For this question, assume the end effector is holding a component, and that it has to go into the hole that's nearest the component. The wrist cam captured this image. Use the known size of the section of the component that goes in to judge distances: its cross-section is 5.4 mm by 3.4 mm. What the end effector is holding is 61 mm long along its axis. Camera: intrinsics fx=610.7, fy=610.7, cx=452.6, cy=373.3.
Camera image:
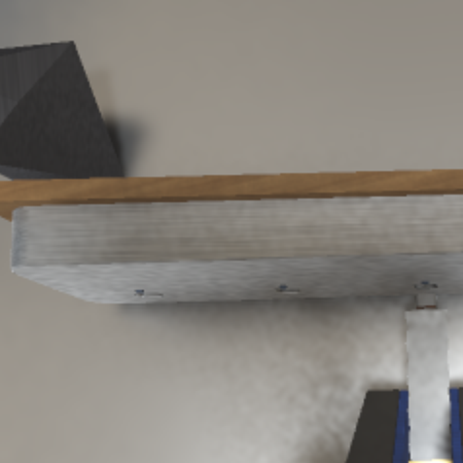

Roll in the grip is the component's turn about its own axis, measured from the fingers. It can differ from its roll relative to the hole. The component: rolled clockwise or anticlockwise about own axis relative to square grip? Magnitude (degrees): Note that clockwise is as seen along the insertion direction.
Hard to tell from this view: probably between 36° clockwise and 9° anticlockwise. A closer look or another angle would help.
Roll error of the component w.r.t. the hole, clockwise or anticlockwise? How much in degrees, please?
Unclear from this view: probably between 36° clockwise and 9° anticlockwise. A closer look or another angle would help.
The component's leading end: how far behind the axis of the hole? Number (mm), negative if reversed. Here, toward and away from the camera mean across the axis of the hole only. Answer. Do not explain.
-0.3
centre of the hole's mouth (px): (425, 286)
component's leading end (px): (425, 294)
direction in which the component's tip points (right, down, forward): [-0.04, -0.99, 0.10]
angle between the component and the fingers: 57°
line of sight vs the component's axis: 77°
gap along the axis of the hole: 2.3 mm
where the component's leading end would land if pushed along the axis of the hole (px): (425, 286)
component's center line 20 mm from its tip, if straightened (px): (428, 370)
